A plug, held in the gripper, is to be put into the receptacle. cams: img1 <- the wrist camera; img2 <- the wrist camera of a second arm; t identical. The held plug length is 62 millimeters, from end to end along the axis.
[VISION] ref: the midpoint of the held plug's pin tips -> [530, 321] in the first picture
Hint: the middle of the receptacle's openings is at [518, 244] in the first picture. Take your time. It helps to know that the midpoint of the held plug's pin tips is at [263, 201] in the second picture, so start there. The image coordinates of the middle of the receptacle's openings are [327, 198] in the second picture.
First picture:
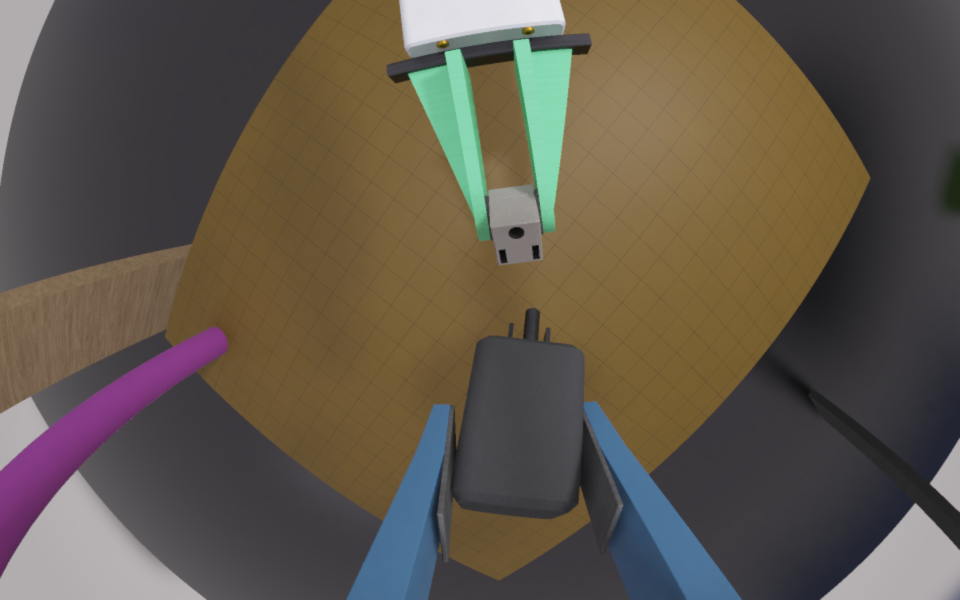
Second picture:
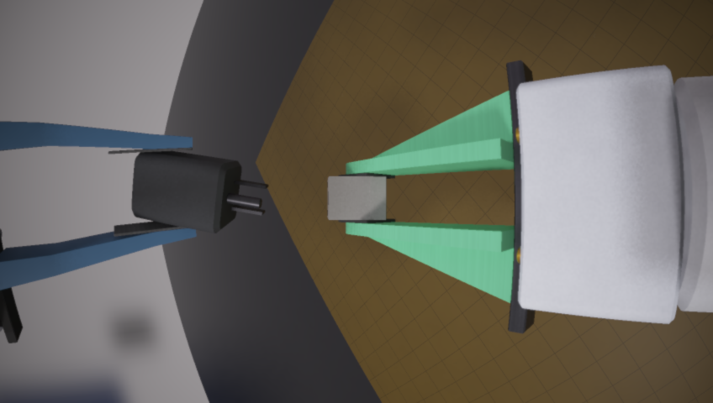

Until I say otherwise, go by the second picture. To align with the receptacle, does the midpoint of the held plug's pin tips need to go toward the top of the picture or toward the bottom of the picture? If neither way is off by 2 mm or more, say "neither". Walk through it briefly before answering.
Tip at [263, 201], receptacle at [327, 198]
Gap along the axis ≈ 29.6 mm
Pushed straight in, it lands at [327, 201]
Its miss has a component of 3.0 px toward the bottom of the picture
Scale that way ≈ 2.23 px/mm
Offset = 3.0 / 2.23 = 1.3 mm
Answer: neither

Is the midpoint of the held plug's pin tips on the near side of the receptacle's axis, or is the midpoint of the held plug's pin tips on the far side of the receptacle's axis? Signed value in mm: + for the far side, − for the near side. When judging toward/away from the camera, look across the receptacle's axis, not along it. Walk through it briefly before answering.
The second picture: tip at [263, 201], receptacle at [327, 198]
The first picture: tip at [530, 321], receptacle at [518, 244]
Let g be the gap along the axis, d the offset away from the second picture's camera, and s the offset downward in the second picture
s ≈ 1.4 mm
In the second picture it looks 29.7 mm out along the axis: 1.0 g + 0.01 d = 29.7
In the first picture it looks 26.1 mm out along the axis: 0.68 g + 0.73 d = 26.1
Solving: g = 29.6 mm, d = 8.2 mm
Answer: +8.2

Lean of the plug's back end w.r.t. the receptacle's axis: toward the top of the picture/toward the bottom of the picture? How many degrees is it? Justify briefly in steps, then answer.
Tip at [263, 201]
50 mm back along its center line: [167, 184]
If it were straight, that would be at [165, 201]
The difference has a component of 16.9 px toward the top of the picture
At about 2.06 px/mm, that's 16.9 / 2.06 = 8.2 mm
Its back end leans asin(8.2 / 50) = 9° that way, so its tip points toward the bottom of the picture
Answer: up, 9°

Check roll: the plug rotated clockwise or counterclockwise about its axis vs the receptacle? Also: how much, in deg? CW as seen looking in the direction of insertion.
clockwise, 10°

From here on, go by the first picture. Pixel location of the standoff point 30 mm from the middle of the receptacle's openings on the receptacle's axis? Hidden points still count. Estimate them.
[525, 308]

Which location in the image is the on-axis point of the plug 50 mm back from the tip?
[515, 469]

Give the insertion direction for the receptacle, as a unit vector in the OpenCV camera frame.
[-0.01, -0.78, 0.63]

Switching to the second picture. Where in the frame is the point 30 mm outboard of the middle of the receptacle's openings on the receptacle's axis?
[259, 198]

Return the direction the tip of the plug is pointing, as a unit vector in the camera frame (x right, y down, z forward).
[0.98, 0.16, 0.10]

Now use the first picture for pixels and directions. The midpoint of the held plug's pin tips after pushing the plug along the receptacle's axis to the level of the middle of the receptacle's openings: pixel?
[523, 259]
